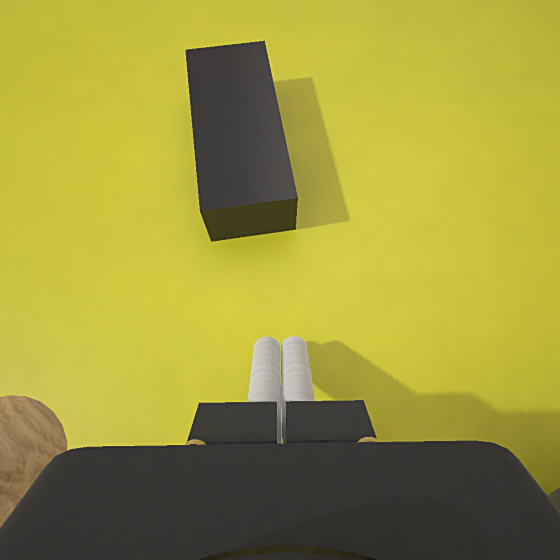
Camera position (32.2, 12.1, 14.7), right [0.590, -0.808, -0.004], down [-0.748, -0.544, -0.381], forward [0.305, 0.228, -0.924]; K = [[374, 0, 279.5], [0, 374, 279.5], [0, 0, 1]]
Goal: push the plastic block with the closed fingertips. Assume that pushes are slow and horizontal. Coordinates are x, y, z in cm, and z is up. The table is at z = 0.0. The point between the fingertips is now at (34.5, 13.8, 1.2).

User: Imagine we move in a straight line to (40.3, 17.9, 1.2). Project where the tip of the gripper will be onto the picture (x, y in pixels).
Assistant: (282, 185)

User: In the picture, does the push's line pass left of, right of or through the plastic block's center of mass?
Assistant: Right of it

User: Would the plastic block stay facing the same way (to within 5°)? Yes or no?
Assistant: No
